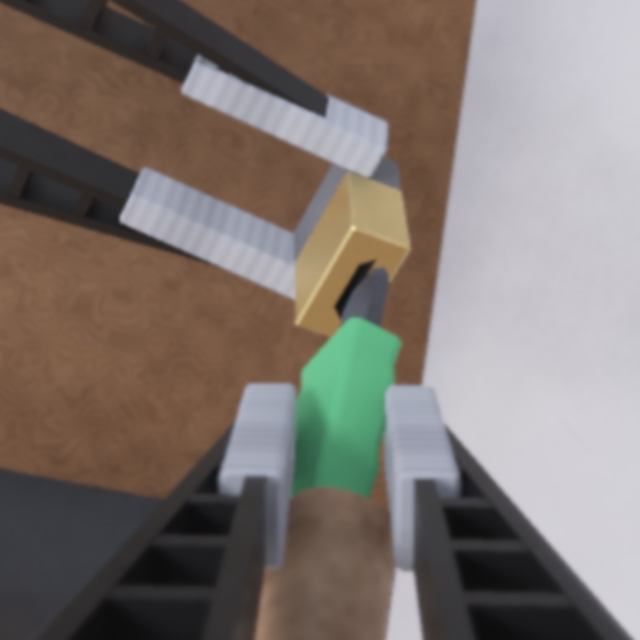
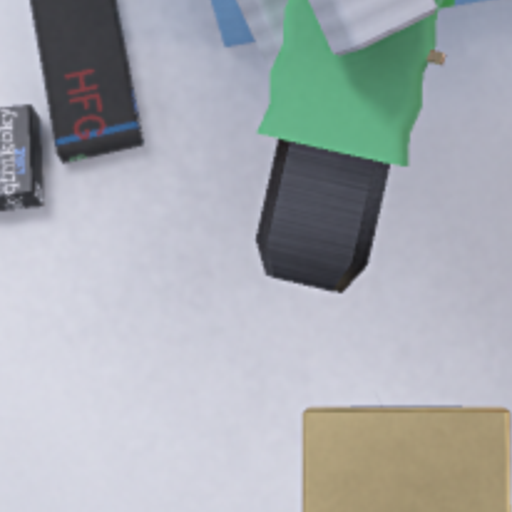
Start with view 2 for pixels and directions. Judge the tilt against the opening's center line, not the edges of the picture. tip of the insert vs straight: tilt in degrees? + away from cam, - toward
+8°

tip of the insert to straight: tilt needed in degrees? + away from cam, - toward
-8°

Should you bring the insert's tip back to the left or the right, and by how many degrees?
The right, 12°

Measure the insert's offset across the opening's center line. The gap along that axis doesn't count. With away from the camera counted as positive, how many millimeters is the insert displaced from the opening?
-3.2 mm

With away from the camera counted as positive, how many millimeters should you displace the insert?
3.2 mm

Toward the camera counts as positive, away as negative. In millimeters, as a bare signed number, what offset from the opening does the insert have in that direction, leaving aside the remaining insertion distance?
3.2

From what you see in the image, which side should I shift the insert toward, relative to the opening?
The right
